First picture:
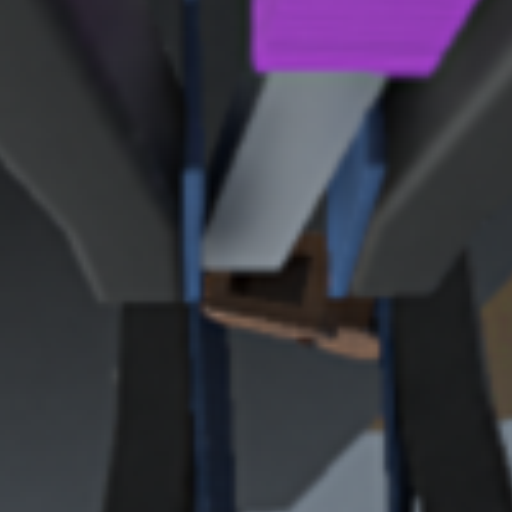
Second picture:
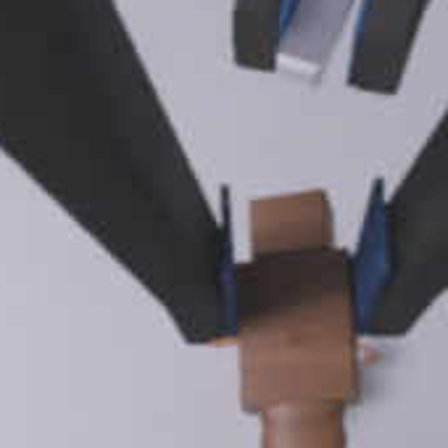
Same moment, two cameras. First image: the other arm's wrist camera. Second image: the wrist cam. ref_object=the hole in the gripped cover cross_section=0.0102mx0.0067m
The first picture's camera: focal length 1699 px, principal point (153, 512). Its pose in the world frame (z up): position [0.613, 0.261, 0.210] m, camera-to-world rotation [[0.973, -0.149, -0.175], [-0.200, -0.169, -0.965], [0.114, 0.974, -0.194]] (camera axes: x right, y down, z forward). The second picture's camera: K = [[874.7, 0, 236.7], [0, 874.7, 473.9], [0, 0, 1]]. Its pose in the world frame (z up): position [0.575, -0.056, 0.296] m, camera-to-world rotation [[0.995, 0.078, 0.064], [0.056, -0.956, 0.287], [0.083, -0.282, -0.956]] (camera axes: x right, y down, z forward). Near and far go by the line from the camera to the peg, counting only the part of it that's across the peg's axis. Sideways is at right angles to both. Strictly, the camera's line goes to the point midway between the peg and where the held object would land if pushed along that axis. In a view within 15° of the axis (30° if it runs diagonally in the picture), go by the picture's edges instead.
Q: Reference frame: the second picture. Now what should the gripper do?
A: Swing the gripped cover's rear end 23.5° to the left and 3.9° nearer to the camera, pivoting on its leading end. Roll it 13.8° clockwise, as seen from its rear end. Shift the gripped cover 9.7 mm to the left and 3.2 mm nearer to the camera. Then guide it straight on.
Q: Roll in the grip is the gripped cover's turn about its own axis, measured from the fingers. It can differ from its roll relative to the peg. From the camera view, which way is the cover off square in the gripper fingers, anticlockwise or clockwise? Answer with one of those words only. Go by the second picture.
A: anticlockwise
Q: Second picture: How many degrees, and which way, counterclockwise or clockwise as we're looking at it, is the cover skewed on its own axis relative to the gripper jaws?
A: 14.4 degrees counterclockwise
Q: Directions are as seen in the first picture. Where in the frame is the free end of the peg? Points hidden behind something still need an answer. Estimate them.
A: (233, 244)
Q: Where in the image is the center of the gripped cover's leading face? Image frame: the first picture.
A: (268, 274)
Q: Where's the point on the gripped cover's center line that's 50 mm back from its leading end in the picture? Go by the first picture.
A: (337, 321)
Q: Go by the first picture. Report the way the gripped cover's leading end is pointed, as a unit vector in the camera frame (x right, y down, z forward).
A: [-0.28, -0.01, -0.96]
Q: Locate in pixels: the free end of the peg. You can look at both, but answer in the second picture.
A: (296, 75)
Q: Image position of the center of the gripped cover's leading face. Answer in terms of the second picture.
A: (292, 206)
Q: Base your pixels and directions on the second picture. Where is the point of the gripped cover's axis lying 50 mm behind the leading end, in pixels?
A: (303, 441)
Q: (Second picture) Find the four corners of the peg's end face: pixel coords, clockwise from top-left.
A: (280, 64), (313, 74), (311, 86), (279, 76)
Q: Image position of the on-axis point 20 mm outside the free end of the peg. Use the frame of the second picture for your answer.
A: (264, 151)
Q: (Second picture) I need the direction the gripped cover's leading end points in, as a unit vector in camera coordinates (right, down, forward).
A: [-0.04, -0.99, 0.14]
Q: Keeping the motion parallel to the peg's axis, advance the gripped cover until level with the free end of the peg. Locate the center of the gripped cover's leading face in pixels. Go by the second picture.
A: (333, 104)
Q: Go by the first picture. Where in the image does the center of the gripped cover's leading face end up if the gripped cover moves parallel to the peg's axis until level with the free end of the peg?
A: (308, 202)
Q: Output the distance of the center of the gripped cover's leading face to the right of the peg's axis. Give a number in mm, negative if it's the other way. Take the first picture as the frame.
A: 5.5
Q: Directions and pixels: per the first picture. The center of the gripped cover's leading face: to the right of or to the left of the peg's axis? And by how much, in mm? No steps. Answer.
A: Right, 5.5 mm
